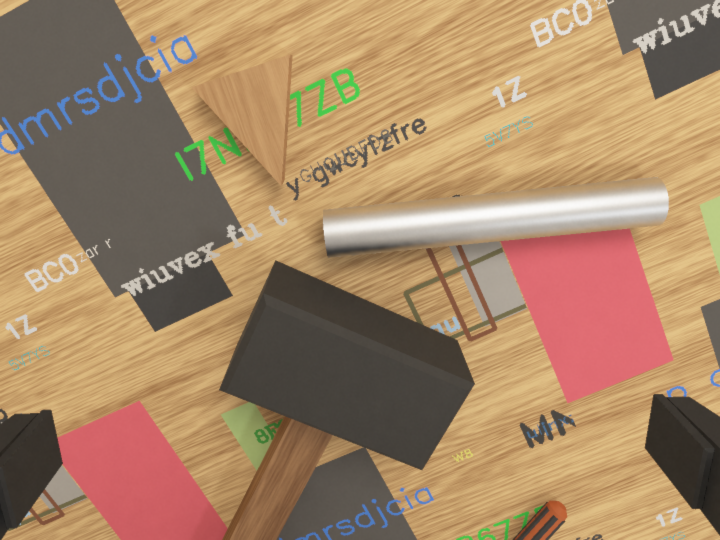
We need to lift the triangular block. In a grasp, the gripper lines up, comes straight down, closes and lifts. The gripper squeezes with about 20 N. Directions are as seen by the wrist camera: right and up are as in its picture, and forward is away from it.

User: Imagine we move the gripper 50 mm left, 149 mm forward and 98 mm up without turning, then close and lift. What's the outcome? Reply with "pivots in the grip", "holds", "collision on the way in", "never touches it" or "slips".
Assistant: holds

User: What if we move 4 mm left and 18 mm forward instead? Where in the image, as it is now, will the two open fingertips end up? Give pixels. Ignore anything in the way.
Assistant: (81, 411) and (585, 398)
